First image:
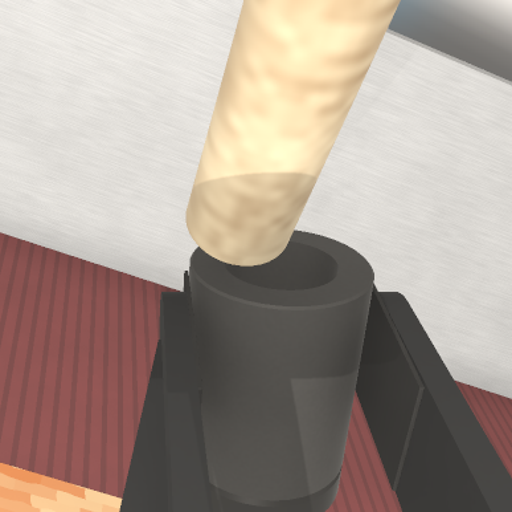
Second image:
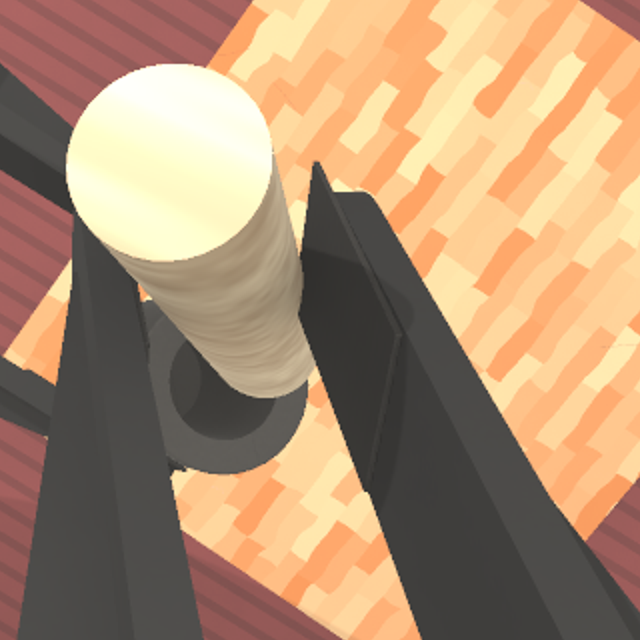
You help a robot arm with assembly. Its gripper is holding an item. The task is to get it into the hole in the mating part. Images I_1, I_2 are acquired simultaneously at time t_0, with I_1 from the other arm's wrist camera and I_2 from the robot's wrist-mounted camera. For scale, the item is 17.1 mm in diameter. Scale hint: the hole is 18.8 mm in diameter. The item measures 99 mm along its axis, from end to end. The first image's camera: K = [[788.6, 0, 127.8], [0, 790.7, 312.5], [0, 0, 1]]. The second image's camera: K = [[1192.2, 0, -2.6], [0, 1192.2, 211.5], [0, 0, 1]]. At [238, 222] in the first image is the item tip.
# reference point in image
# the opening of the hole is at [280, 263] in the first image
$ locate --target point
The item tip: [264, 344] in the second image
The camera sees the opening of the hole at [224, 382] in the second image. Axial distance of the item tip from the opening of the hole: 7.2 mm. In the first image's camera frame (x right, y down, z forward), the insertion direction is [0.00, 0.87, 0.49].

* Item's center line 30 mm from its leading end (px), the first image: [292, 74]
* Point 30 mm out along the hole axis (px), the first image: [300, 78]
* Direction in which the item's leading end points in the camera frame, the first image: [-0.12, 0.54, 0.84]
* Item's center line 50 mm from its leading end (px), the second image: [230, 280]
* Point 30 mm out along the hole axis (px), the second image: [302, 388]
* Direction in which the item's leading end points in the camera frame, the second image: [0.29, 0.26, 0.92]
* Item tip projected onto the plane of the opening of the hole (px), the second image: [247, 344]
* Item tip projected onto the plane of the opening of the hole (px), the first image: [235, 262]

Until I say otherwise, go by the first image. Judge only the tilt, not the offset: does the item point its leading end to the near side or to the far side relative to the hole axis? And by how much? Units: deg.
Far side, 26 degrees

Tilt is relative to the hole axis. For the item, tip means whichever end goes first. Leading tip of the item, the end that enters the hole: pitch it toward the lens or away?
Toward the lens

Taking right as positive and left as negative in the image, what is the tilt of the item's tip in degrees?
-11°

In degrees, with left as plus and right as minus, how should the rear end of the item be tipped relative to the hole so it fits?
+11°
